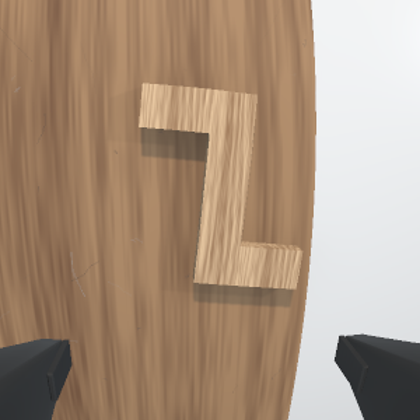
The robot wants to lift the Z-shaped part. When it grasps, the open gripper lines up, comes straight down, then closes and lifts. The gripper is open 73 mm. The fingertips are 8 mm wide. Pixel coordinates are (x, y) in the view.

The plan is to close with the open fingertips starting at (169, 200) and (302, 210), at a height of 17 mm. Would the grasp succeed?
No.
